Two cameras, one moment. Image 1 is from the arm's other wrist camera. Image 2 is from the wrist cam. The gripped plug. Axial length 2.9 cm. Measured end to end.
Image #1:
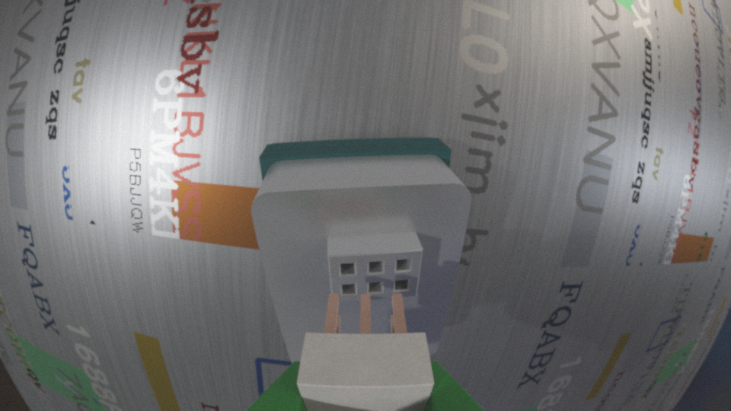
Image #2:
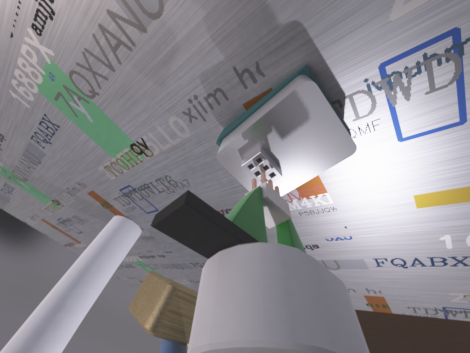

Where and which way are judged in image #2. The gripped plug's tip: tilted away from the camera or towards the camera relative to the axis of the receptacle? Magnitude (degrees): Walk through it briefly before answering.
If it were straight, the gripped plug would be seen about 35° from end-on
It's seen about 41° from end-on
Its rear end leans 41 - 35 = 6° away from the camera, so its tip points towards the camera
Answer: towards, 6 degrees

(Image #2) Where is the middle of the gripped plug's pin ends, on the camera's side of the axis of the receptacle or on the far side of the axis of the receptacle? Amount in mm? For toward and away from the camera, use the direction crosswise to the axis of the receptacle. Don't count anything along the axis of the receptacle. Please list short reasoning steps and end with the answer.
Image #2: tip at (265, 183), receptacle at (261, 171)
Image #1: tip at (365, 308), receptacle at (375, 278)
Let g be the gap along the axis, d the offset away from image #2's camera, and s the offset to the right in image #2
s ≈ 2.6 mm
In image #2 it looks 8.8 mm out along the axis: 0.53 g + 0.85 d - 0.01 s = 8.8
In image #1 it looks 7.3 mm out along the axis: 0.68 g - 0.54 d + 0.5 s = 7.3
Solving: g = 11.4 mm, d = 3.3 mm
Answer: far side, 3.3 mm

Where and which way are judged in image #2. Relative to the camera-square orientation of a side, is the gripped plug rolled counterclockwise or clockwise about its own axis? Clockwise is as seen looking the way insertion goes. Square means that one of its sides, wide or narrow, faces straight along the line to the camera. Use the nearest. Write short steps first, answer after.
Across its tip, its midline runs from (259, 186) to (271, 179)
Square to the camera, that would run from (258, 184) to (272, 182)
So it's rolled about 34° counterclockwise
Answer: counterclockwise
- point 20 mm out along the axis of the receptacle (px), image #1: (386, 331)
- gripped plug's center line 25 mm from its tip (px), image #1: (365, 391)
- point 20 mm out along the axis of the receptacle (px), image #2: (261, 186)
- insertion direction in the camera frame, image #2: [0.10, -0.56, 0.82]
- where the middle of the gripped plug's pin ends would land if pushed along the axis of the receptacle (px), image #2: (265, 174)
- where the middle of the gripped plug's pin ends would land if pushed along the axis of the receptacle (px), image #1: (361, 279)
